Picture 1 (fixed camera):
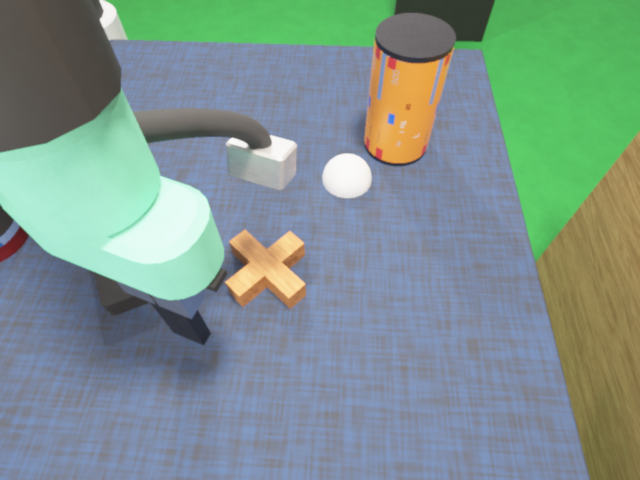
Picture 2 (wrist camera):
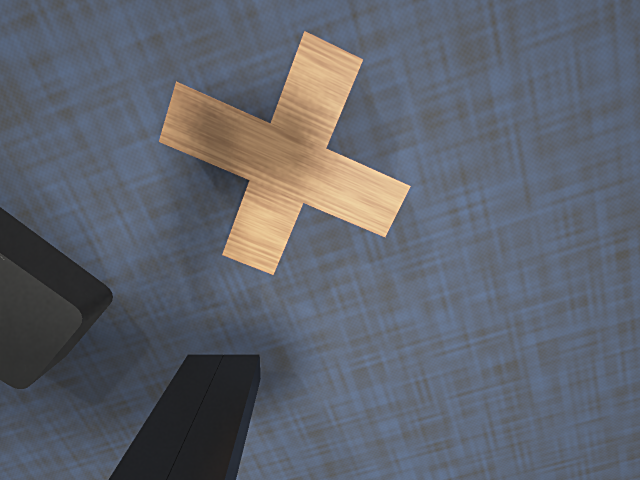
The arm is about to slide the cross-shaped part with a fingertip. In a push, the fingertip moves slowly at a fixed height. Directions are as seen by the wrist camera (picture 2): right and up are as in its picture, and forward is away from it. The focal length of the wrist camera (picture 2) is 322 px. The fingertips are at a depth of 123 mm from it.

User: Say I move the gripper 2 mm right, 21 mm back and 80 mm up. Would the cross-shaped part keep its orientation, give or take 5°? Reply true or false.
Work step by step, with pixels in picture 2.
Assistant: The push goes from (225, 365) to (213, 137).
In picture 2, it goes mostly up.
The center of mass is at (289, 163).
The push's line passes left of the center of mass.
Pushing up, left of the center of mass, turns it clockwise.
Answer: false

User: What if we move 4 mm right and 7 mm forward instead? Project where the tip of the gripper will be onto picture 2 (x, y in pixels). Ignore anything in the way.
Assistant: (240, 358)

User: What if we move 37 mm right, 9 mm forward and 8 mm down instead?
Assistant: (322, 376)

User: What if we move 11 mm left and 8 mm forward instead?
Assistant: (203, 356)

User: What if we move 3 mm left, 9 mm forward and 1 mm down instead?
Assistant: (224, 357)
